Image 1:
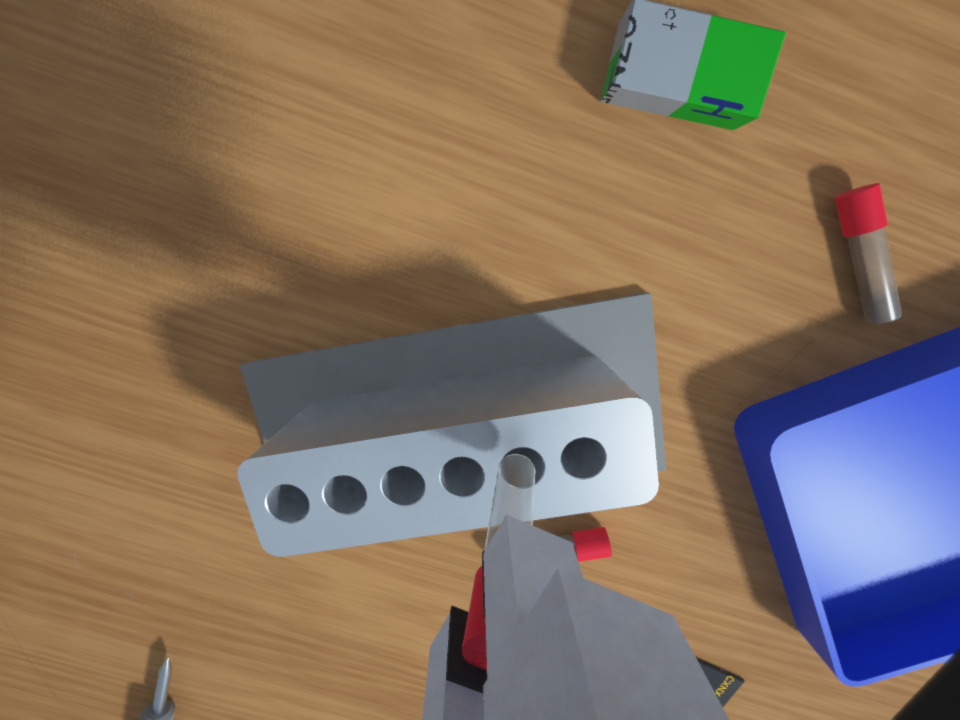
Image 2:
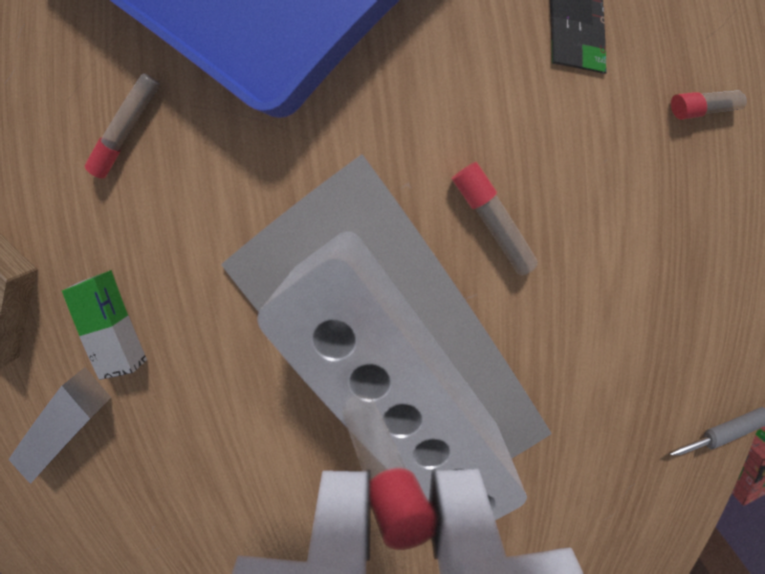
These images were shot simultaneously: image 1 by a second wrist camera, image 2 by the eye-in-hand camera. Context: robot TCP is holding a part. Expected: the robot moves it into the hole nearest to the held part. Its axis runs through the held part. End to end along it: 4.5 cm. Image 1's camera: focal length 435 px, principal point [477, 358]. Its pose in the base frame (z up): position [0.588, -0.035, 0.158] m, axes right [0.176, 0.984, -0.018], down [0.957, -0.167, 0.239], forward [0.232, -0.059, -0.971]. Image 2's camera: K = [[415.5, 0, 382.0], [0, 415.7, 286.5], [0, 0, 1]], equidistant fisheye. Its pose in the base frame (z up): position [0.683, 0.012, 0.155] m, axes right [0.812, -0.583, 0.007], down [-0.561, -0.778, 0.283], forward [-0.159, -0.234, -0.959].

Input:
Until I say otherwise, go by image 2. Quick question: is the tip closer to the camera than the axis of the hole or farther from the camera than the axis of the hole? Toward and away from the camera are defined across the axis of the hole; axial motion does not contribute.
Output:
farther

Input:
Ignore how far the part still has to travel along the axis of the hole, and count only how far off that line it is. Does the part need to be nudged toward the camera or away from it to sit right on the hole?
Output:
Toward it

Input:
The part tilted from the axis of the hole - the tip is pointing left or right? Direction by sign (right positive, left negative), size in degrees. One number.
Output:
-15

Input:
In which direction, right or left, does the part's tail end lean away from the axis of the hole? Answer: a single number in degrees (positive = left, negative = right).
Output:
-15

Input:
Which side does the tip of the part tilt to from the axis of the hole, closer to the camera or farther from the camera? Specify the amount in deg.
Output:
0°

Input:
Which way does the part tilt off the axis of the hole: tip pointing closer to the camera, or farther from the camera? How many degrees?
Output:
0°

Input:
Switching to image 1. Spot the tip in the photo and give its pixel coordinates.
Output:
[516, 467]

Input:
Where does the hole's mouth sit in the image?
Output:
[522, 468]

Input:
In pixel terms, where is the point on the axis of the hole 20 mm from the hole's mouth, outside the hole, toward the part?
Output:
[529, 510]

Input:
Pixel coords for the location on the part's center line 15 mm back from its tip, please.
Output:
[511, 512]

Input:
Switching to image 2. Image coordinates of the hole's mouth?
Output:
[369, 382]

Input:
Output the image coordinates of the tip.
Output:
[358, 407]

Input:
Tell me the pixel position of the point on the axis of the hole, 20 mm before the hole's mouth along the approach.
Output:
[368, 422]

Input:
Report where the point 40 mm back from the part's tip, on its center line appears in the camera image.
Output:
[403, 513]

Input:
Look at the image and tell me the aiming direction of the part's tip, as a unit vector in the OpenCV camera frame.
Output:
[-0.27, -0.30, 0.92]

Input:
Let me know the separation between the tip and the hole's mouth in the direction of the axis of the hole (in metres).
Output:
0.0076 m

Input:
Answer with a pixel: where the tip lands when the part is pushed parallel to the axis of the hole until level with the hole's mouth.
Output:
[359, 393]

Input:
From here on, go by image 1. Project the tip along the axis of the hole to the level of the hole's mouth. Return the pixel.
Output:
[514, 453]

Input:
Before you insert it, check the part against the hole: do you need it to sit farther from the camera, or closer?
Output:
Farther

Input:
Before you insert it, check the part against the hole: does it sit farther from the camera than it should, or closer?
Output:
Closer
